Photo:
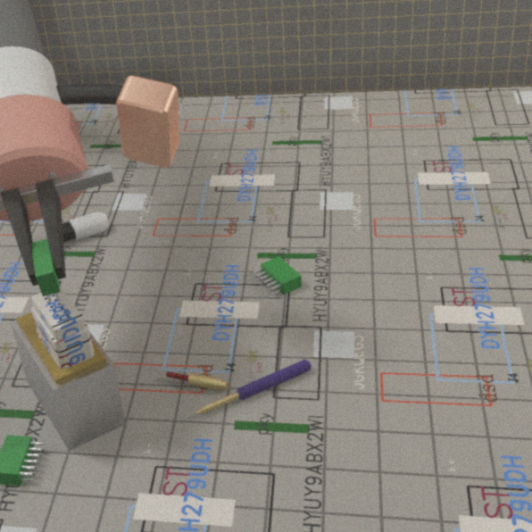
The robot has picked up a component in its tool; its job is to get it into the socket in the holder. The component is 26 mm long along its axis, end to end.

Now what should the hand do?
Swing the component's upper end 4° right and 7° away from the camera, pivoting on its lower end. Roll it 17° counterclockwise, as seen from its upper end. Then slide it straight in.
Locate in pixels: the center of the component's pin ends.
(52,286)
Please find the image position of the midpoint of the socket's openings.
(56,307)
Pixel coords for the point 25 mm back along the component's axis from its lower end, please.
(42,258)
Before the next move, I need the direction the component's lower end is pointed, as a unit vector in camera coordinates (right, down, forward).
[0.17, 0.72, 0.67]
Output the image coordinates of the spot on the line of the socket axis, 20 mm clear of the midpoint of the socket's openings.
(51,282)
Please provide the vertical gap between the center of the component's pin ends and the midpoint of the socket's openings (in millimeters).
17 mm
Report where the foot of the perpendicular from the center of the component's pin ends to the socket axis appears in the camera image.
(51,286)
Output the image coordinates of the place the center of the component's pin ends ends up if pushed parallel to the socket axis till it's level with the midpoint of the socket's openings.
(56,307)
